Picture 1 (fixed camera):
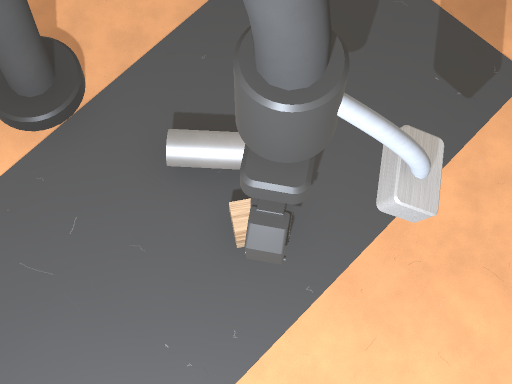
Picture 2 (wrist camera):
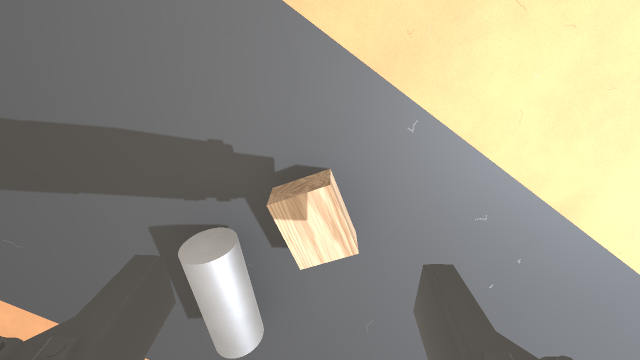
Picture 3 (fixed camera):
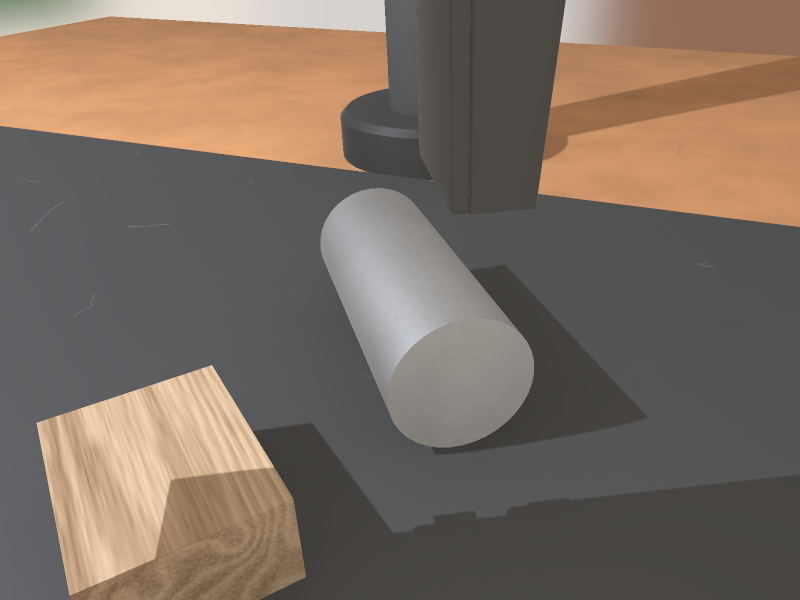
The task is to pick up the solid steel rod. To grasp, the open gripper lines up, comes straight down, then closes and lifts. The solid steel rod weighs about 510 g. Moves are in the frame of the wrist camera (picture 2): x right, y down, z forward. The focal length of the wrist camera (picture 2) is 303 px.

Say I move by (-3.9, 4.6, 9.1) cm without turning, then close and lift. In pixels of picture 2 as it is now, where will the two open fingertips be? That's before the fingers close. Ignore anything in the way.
(178, 304) and (312, 308)

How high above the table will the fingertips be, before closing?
1.3 cm

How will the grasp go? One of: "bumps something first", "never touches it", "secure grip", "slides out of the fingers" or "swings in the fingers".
secure grip
